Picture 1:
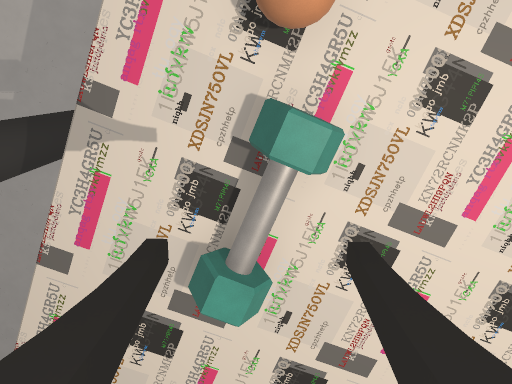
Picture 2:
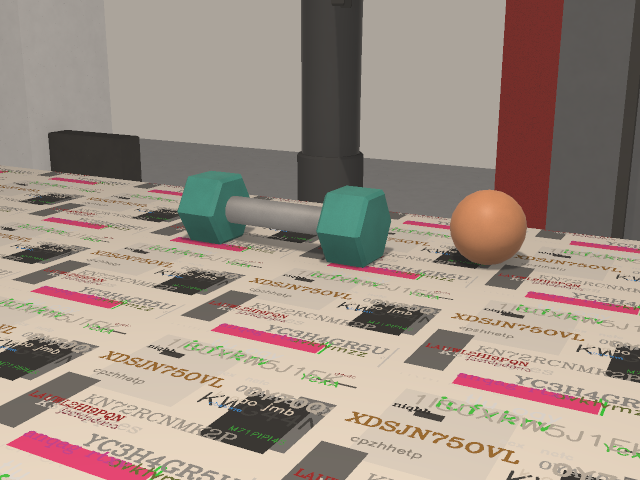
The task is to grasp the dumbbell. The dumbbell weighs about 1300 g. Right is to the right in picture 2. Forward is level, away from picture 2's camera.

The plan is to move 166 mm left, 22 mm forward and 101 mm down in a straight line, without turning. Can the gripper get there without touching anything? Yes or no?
Yes
